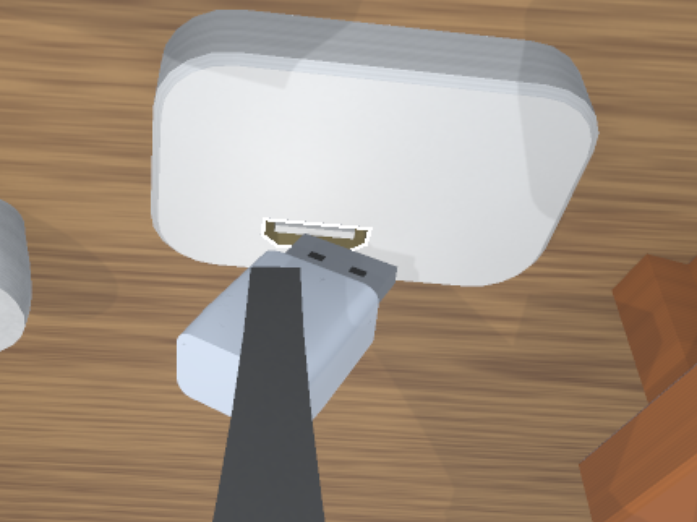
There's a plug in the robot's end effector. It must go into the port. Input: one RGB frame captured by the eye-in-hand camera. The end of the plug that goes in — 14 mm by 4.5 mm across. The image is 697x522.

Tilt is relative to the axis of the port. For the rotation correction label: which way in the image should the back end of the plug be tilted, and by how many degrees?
Right, 28°
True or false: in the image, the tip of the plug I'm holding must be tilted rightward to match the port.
False
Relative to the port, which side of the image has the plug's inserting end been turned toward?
Right
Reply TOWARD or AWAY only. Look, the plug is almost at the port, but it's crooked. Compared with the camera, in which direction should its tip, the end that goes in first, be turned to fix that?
TOWARD
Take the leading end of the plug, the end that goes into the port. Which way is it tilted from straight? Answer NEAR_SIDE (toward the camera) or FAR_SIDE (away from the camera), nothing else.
FAR_SIDE
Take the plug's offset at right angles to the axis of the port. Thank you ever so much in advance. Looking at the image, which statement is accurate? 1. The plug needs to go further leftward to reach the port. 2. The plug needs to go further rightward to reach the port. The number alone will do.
1
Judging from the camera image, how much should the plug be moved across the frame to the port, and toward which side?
4.6 mm toward the left
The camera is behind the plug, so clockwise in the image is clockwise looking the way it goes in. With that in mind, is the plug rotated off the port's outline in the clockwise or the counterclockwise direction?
It's rotated off in the counterclockwise direction.
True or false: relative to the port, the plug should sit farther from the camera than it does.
False
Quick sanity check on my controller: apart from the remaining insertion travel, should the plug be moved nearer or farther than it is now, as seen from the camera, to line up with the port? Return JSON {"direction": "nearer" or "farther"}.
{"direction": "nearer"}
